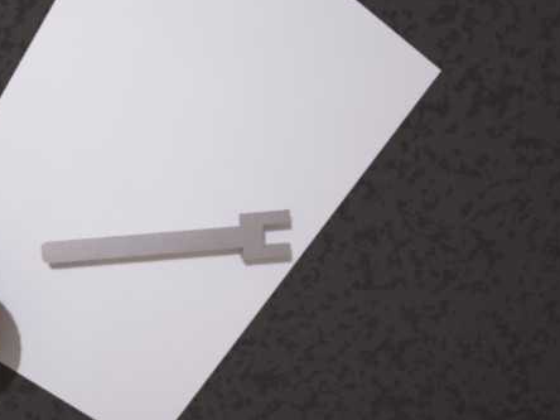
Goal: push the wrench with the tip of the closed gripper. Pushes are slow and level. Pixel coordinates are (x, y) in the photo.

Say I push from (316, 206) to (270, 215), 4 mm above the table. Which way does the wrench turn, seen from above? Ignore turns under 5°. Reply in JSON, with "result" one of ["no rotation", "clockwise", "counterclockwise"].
{"result": "no rotation"}
